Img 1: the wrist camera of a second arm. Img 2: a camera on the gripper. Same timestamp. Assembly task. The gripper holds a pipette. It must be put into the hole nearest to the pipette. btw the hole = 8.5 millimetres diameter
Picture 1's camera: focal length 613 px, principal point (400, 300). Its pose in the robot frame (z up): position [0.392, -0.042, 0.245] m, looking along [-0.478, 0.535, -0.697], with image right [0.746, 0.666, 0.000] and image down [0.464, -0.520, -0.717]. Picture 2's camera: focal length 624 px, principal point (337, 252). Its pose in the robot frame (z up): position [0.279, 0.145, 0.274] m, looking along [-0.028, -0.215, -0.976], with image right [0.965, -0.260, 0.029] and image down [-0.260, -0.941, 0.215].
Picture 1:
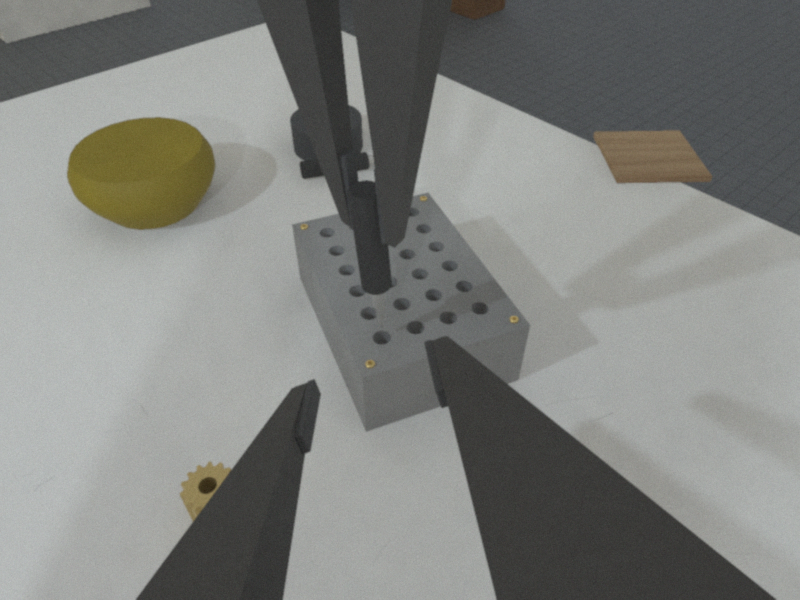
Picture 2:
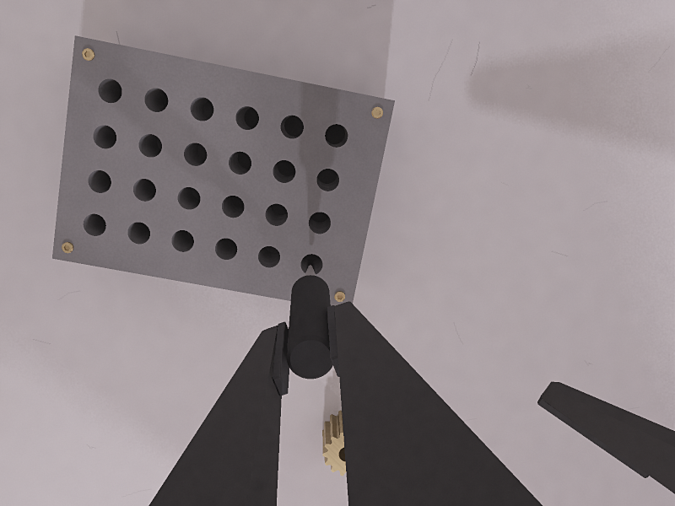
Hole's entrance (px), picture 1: (381, 337)
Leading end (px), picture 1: (382, 326)
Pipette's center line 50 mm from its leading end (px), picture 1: (371, 243)
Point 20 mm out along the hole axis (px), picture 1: (380, 306)
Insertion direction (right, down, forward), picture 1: [0.00, 0.72, 0.70]
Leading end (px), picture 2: (310, 267)
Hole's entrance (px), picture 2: (311, 264)
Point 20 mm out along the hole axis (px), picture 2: (311, 277)
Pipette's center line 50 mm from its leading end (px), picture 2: (310, 319)
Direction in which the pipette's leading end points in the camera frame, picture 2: [-0.04, -0.29, 0.96]
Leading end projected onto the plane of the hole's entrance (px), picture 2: (310, 263)
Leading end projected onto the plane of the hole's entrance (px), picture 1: (382, 336)
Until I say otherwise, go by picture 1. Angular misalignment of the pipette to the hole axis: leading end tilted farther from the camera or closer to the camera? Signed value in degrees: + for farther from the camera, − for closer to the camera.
3
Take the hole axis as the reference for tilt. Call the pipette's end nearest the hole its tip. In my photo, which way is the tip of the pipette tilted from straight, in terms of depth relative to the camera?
Away from the camera
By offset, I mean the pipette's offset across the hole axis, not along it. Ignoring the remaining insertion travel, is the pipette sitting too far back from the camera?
Yes.
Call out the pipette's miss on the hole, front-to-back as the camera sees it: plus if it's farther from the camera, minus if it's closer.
+0.7 mm
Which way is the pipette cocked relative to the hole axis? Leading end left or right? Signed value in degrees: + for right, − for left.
4
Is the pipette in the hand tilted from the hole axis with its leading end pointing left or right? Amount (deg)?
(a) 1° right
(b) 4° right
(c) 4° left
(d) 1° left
b
